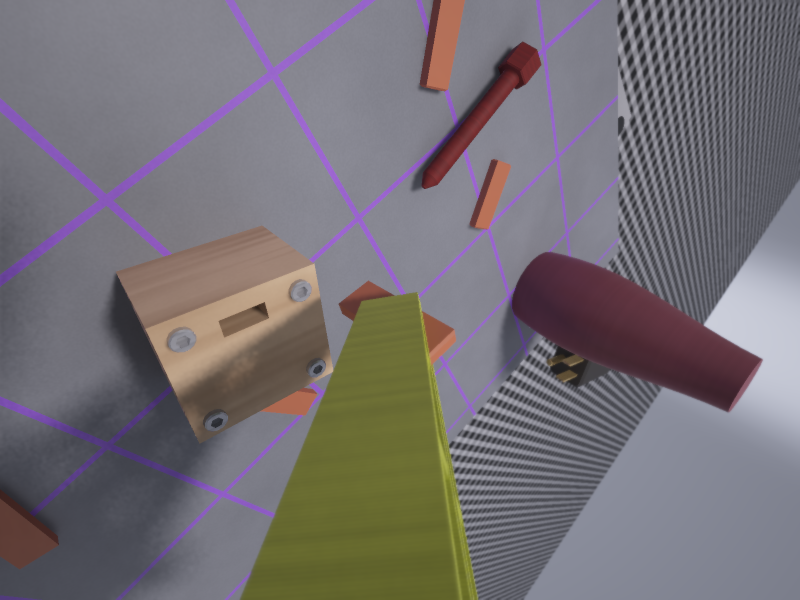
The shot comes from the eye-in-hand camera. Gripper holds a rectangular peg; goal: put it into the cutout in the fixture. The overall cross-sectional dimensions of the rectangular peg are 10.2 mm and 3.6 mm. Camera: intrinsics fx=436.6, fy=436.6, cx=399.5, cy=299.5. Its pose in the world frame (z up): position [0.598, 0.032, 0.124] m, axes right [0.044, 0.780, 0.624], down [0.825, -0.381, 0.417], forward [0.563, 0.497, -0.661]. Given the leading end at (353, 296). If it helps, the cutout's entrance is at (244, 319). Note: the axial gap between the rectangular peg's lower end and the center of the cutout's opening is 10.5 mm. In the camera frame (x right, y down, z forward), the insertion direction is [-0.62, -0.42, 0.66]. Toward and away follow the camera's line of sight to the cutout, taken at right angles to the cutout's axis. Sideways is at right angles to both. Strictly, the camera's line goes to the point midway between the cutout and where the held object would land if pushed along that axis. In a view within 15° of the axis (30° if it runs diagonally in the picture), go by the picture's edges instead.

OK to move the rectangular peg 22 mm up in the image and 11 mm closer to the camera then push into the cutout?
No. That move goes the wrong way. Swing the rectangular peg's tail end 4.2° down in the image and 3.7° closer to the camera, pivoting on its leading end. Turn it 12.1° clockwise, as seen from its tail end. Shift the rectangular peg 22 mm down in the image and 11 mm closer to the camera. Then guide it straight in.
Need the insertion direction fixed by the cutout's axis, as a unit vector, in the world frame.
[0.00, 0.00, -1.00]
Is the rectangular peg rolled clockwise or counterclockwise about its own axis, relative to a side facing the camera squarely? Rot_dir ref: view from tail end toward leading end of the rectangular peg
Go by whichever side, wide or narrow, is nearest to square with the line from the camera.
clockwise
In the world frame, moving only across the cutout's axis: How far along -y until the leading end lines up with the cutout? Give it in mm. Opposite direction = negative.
25
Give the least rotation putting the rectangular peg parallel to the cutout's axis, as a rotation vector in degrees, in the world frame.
[5, -1, 0]
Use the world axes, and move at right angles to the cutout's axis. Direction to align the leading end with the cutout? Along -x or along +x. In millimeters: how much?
1 mm +x
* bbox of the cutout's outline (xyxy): [218, 301, 269, 337]
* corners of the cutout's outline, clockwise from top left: (218, 320), (264, 301), (269, 318), (224, 337)
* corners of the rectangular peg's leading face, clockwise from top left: (339, 303), (365, 282), (367, 289), (341, 309)
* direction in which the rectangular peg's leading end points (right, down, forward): [-0.70, -0.40, 0.60]
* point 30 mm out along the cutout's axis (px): (304, 387)
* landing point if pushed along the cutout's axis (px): (332, 280)
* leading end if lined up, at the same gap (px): (262, 340)
